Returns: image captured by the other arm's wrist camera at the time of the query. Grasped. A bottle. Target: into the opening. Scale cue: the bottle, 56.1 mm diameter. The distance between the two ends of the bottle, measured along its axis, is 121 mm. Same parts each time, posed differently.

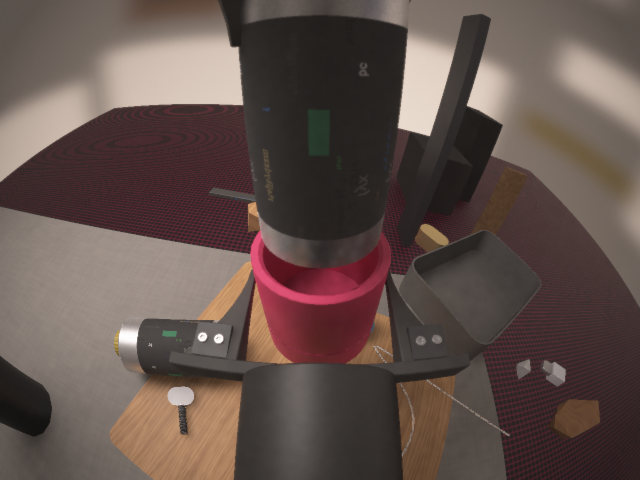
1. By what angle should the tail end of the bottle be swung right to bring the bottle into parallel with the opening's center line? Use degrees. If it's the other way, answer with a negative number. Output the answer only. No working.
0

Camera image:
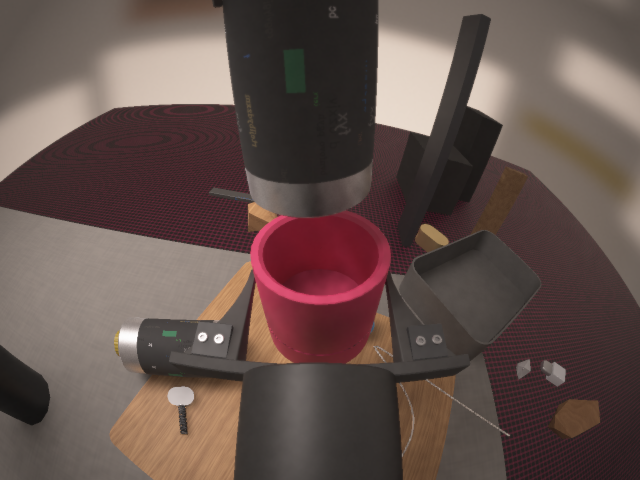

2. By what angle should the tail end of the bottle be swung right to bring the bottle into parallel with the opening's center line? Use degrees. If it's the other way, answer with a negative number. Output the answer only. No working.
2

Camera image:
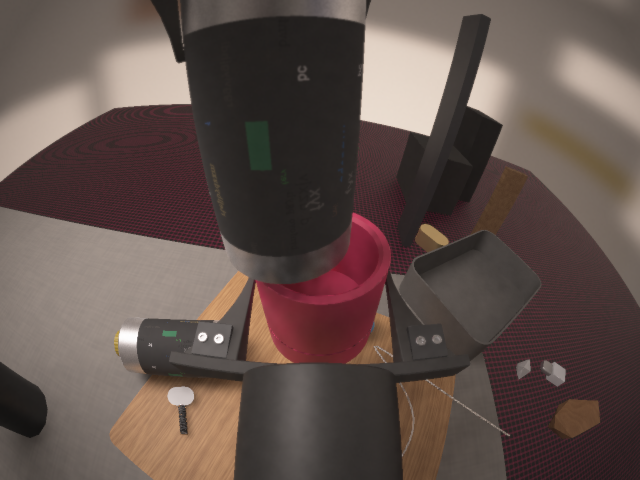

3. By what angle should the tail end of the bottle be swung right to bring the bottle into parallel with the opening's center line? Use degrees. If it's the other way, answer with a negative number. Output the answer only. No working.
0

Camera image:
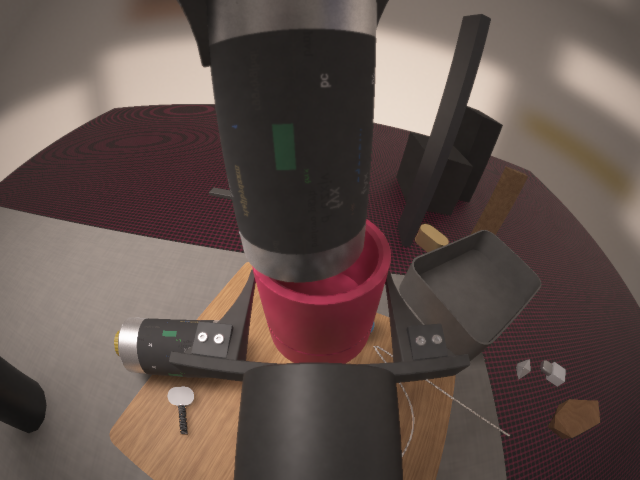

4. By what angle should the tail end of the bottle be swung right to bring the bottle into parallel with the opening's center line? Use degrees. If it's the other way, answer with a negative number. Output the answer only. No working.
1

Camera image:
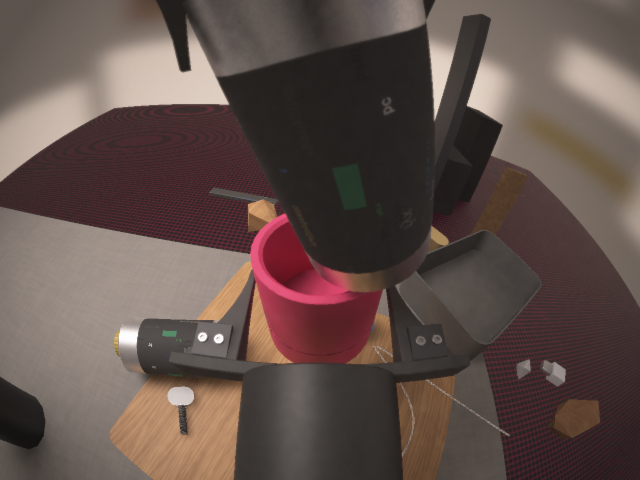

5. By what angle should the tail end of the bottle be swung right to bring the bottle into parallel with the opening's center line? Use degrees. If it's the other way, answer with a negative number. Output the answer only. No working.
14

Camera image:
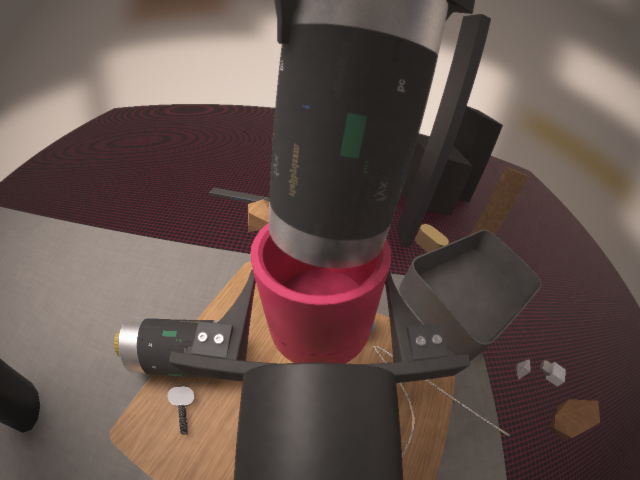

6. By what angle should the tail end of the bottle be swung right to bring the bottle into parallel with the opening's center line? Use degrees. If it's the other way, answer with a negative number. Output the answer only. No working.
-7

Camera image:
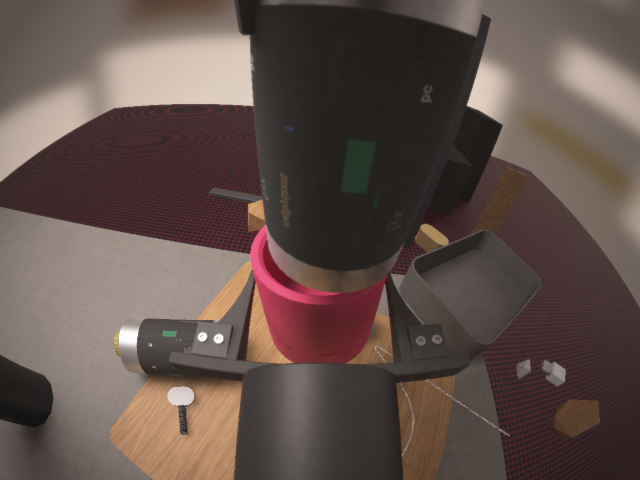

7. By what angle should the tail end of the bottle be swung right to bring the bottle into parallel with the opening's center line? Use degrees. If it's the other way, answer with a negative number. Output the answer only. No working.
-3

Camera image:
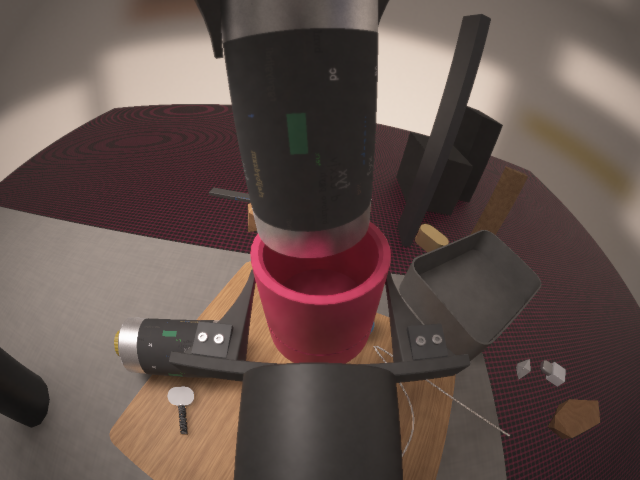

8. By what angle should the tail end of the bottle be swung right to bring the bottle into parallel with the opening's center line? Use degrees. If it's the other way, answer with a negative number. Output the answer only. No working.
3
